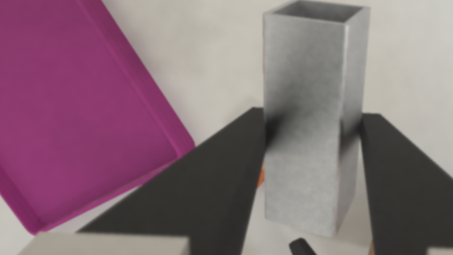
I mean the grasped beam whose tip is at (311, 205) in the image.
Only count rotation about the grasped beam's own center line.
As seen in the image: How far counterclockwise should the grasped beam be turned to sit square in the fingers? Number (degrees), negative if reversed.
19
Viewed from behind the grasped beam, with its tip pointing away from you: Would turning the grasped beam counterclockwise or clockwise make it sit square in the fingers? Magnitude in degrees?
counterclockwise, 19°
